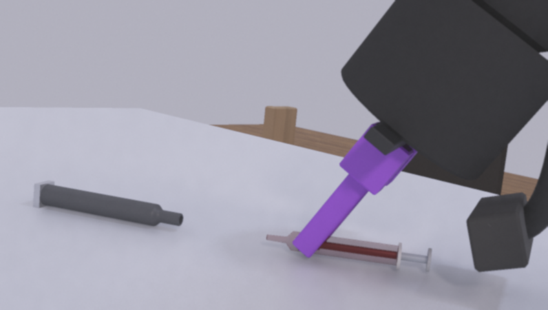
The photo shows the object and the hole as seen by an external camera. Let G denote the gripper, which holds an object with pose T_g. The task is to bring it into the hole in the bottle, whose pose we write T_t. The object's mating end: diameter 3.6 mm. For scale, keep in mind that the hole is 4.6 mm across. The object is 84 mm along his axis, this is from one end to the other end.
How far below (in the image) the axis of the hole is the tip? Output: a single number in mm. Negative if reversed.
0.6

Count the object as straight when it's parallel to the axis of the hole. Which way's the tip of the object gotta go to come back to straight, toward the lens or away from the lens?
Away

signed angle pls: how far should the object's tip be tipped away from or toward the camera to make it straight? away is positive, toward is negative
+9.8°

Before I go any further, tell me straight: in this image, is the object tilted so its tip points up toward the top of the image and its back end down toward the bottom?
No

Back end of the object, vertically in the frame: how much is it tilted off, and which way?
2.7°, up

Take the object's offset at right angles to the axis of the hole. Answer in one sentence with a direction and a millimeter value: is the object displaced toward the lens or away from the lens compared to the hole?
It is displaced 3.6 mm toward the lens.

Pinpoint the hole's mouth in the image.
(180, 219)

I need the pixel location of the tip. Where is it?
(266, 237)

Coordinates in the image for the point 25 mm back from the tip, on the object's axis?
(314, 243)

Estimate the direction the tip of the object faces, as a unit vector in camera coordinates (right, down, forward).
[-0.98, -0.12, 0.15]

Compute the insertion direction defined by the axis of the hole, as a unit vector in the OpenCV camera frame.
[-0.94, -0.14, 0.32]

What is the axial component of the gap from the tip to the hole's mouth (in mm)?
51.8

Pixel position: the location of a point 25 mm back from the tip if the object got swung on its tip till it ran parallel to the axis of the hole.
(312, 245)

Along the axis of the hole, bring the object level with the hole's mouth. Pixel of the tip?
(177, 220)

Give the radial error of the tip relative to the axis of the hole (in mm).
3.6
